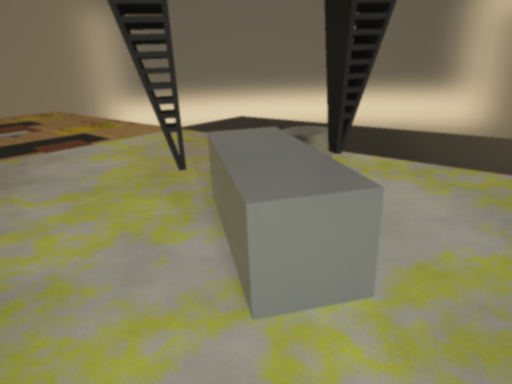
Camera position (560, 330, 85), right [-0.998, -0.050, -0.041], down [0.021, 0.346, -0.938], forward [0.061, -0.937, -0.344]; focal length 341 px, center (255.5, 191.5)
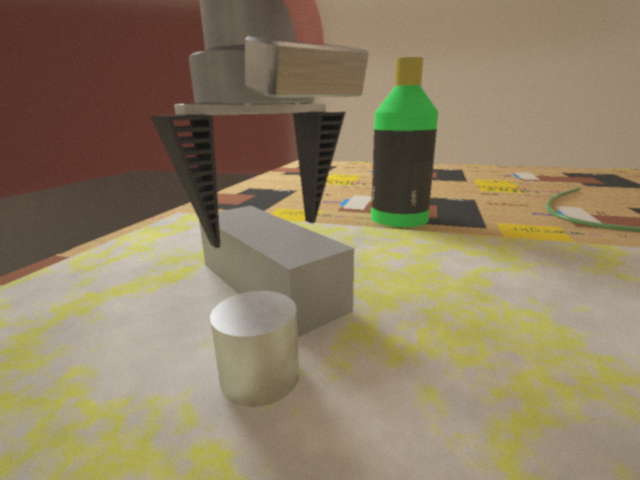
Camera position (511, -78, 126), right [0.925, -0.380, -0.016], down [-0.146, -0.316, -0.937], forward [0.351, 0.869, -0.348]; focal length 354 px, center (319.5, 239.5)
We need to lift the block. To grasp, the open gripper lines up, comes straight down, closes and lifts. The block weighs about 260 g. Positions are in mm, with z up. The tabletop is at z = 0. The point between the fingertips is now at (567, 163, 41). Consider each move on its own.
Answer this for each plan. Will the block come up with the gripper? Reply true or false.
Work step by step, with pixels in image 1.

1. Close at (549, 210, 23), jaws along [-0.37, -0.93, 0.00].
Open fingertips: (270, 290) and (330, 200)
Their height above the table: 23 mm
Way in: a finger hits the block at (323, 156).
Answer: false

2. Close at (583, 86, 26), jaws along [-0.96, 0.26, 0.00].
Open fingertips: (198, 151) and (295, 154)
Their height above the table: 26 mm
Way in: clear.
The fingers overlap it by 19 mm from their tips.
They meet a corner or a slope.
That's too steep for friction to hold.
Answer: false

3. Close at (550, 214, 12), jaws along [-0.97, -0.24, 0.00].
Open fingertips: (208, 277) and (394, 250)
Their height above the table: 12 mm
Way in: clear.
The fingers overlap it by 33 mm from their tips.
Width at the pads: 48 mm
Once gripped, the pads press on it head-on.
Weight: about 260 g
Center of mass: (267, 191), 56 mm horizontally from the middle of where it's gripped
The pads can hold that.
Answer: true

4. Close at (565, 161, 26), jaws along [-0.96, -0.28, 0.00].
Open fingertips: (195, 195) and (334, 178)
Their height above the table: 26 mm
Way in: clear.
The fingers overlap it by 19 mm from their tips.
Width at the pads: 47 mm
Once gripped, the pads press on it head-on.
Weight: about 260 g
Center of mass: (267, 191), 3 mm horizontally from the middle of where it's gripped
The pads can hold that.
Answer: true

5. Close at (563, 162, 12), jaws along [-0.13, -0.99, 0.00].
Open fingertips: (260, 247) and (280, 188)
Their height above the table: 12 mm
Way in: a finger hits the block at (286, 136).
Answer: false

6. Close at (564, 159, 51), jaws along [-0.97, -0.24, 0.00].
Open fingertips: (192, 143) and (339, 131)
Their height above the table: 51 mm
Way in: clear.
Between the pads: nothing. They close 6 mm short of it.
Answer: false

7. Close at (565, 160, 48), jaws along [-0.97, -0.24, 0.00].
Open fingertips: (190, 151) and (337, 139)
Their height above the table: 48 mm
Way in: clear.
Between the pads: nothing. They close 3 mm short of it.
Answer: false
